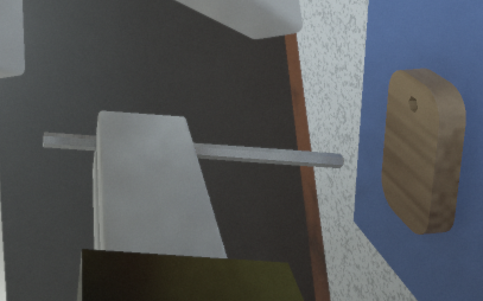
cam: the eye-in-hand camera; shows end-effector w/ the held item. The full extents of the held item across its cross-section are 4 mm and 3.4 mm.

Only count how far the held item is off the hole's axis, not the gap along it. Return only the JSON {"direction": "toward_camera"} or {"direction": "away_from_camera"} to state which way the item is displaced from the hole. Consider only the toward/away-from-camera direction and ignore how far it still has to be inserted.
{"direction": "away_from_camera"}

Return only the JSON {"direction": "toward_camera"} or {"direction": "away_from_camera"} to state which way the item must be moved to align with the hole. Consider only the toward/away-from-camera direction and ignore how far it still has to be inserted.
{"direction": "toward_camera"}

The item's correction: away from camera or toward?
Toward the camera.

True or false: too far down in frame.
True

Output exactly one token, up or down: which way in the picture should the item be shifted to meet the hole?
up

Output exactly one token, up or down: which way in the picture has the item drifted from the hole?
down

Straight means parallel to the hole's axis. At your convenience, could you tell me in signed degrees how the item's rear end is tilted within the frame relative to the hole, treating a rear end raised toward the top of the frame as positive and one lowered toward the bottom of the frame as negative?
+9°

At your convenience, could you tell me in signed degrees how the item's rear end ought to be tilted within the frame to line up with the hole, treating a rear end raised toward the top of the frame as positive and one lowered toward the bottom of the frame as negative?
-9°

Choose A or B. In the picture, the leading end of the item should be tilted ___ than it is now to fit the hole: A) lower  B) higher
B
